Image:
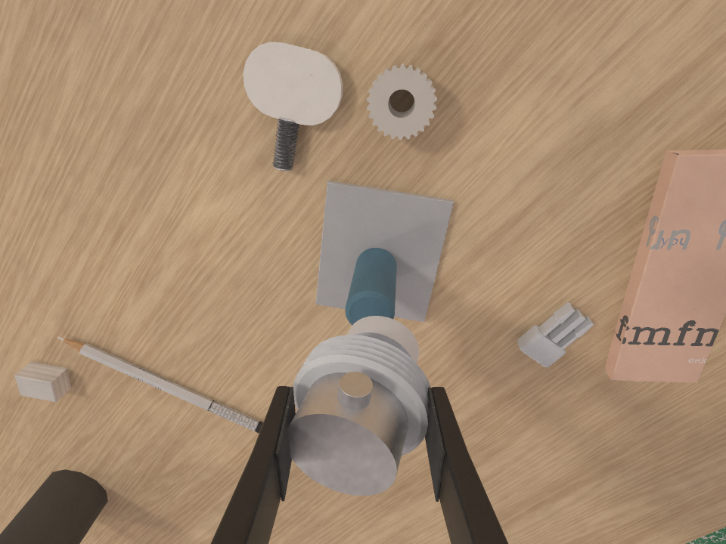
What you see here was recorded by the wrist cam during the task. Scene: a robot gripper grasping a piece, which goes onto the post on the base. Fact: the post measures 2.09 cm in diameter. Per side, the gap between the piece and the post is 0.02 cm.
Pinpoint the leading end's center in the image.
[382, 346]
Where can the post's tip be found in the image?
[369, 314]
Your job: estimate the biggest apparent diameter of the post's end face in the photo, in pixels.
41
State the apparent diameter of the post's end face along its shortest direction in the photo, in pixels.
34
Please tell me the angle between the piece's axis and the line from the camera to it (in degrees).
42
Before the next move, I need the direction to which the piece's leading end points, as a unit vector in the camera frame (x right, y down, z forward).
[0.28, -0.48, 0.83]
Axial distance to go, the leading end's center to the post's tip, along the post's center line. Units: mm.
16 mm
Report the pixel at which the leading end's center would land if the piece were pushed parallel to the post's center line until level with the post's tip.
[384, 322]
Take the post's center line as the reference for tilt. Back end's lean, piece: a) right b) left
b
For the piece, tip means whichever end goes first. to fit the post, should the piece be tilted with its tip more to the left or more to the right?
left
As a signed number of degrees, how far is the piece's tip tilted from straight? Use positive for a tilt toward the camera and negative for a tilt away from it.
+3°
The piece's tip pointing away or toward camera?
toward
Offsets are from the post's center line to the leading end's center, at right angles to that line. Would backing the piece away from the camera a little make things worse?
Yes
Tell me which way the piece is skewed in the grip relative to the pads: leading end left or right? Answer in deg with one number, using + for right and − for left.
16
